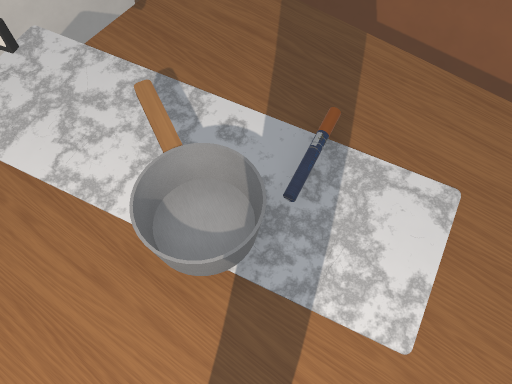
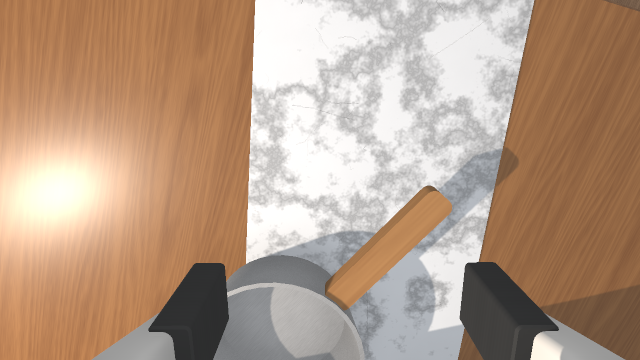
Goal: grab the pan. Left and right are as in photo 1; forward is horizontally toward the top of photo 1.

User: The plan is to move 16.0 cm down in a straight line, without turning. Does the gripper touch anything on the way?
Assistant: No.
